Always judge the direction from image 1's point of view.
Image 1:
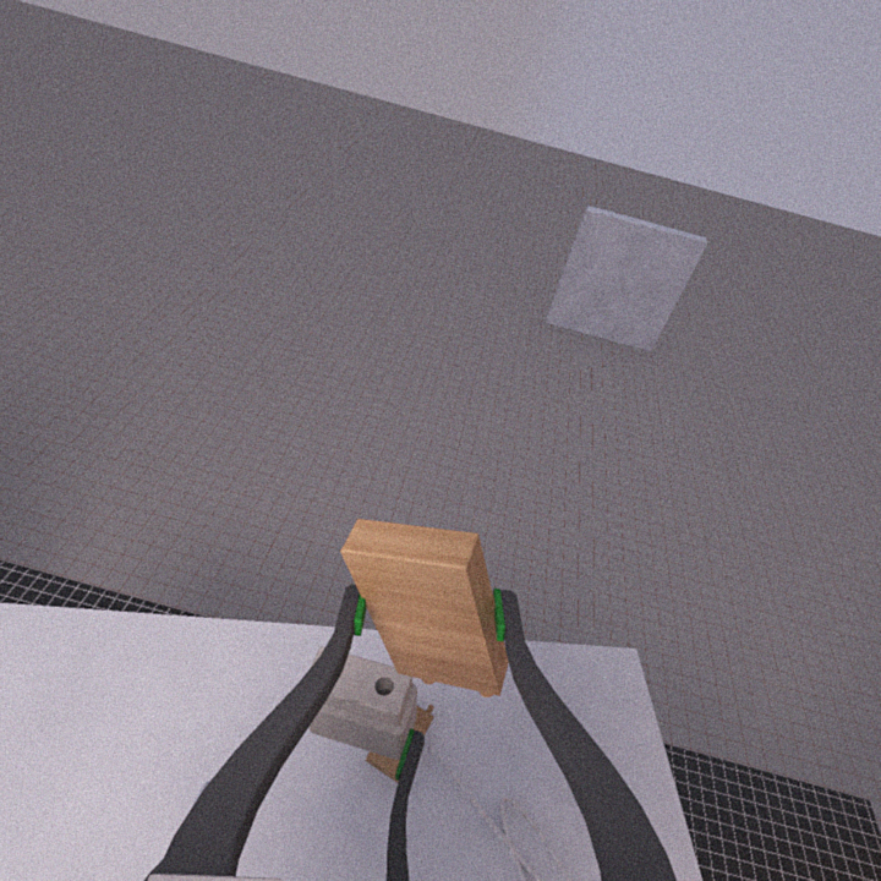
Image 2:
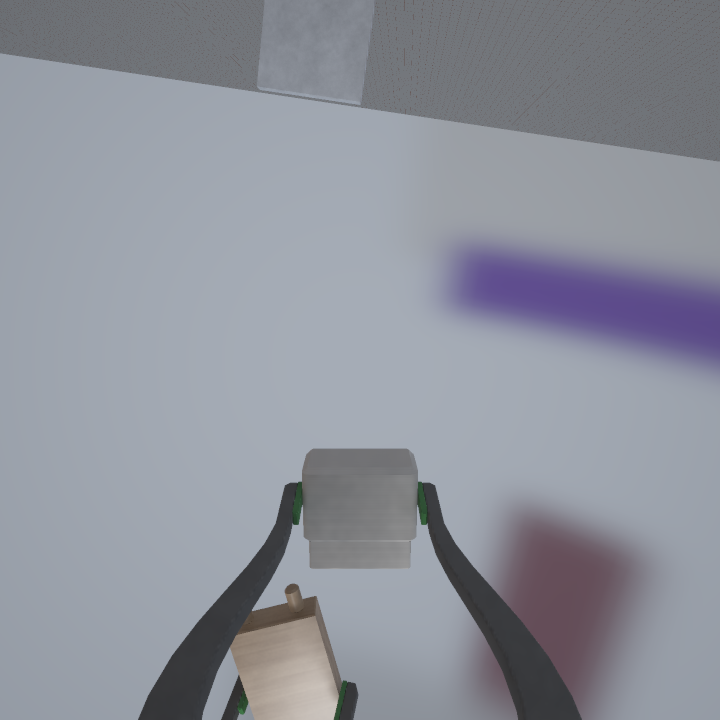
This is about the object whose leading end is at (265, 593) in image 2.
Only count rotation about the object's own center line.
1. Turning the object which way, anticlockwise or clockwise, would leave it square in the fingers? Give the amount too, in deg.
Anticlockwise, 17°
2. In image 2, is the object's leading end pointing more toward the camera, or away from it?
Toward
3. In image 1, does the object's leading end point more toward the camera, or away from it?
Away
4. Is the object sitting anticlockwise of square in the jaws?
No
